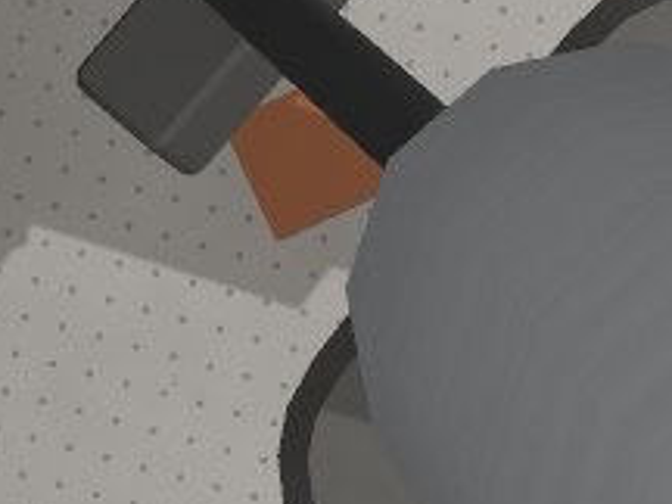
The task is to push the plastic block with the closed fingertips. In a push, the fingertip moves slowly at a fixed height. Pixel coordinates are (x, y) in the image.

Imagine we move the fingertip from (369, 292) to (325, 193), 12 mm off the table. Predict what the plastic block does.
It slides along with almost no turn.
